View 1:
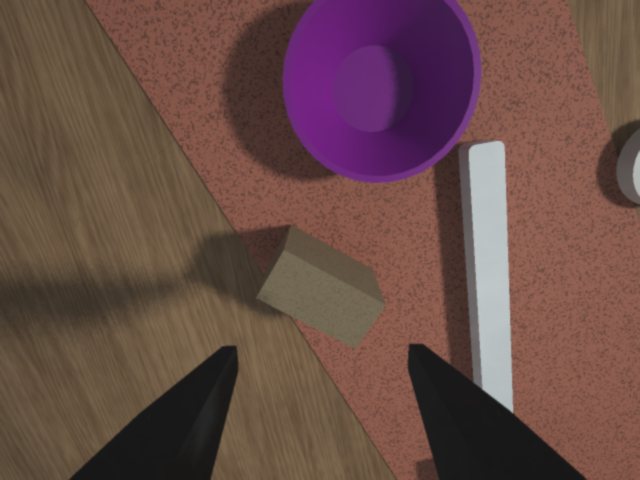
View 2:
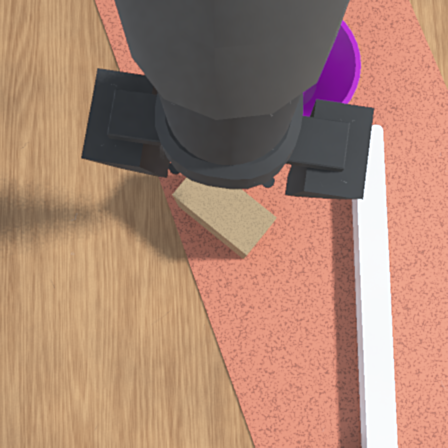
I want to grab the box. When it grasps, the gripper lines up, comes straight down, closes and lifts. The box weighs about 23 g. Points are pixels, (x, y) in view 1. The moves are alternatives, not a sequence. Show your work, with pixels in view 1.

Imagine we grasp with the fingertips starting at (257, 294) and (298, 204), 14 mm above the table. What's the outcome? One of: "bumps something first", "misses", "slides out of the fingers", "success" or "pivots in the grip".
Way in: clear.
The fingers overlap it by 36 mm from their tips.
Width at the pads: 30 mm
Once gripped, the pads press on it head-on.
Weight: about 23 g
Center of mass: (321, 282), 29 mm horizontally from the middle of where it's gripped
The pads can hold that.
Answer: success

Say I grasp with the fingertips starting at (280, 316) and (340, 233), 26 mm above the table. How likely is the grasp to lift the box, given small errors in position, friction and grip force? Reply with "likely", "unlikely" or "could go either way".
Way in: clear.
The fingers overlap it by 25 mm from their tips.
Width at the pads: 31 mm
Once gripped, the pads press on it head-on.
Weight: about 23 g
Center of mass: (321, 282), 8 mm horizontally from the middle of where it's gripped
The pads can hold that.
Answer: likely

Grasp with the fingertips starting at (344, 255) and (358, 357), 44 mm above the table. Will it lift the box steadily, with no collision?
Way in: clear.
The fingers overlap it by 7 mm from their tips.
Width at the pads: 42 mm
Once gripped, the pads press on it about 15° from head-on.
Weight: about 23 g
Center of mass: (321, 282), 19 mm horizontally from the middle of where it's gripped
The pads can hold that.
Answer: Yes
